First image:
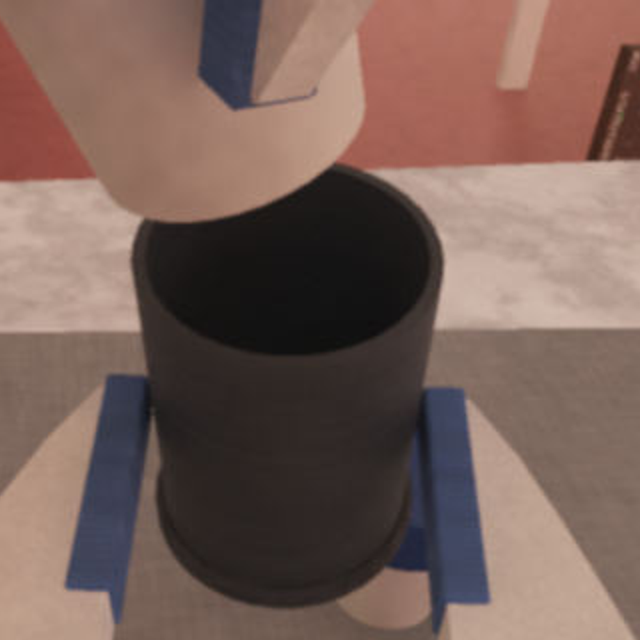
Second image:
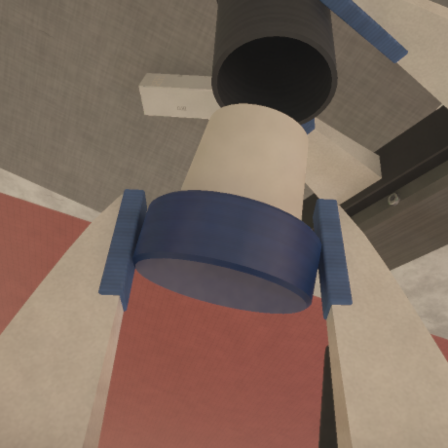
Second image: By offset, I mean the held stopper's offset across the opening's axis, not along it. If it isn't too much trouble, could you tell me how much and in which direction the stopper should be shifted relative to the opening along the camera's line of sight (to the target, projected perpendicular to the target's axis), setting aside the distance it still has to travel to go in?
4.0 mm toward the camera
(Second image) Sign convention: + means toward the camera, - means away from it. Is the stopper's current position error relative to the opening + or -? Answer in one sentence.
The error is -.
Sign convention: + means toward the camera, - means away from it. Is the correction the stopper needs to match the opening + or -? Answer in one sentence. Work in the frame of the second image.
The correction is +.
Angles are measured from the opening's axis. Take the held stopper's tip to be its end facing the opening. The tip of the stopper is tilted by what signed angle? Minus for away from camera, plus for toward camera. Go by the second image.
+11°
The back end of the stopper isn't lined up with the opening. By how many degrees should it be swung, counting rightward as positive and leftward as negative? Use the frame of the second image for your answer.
+12°
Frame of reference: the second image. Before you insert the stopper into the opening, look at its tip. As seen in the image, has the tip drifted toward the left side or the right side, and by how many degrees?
The right side, 12 degrees
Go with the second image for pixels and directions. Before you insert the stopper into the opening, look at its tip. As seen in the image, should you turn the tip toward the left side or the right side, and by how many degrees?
The left side, 12 degrees
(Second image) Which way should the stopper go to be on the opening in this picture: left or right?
right
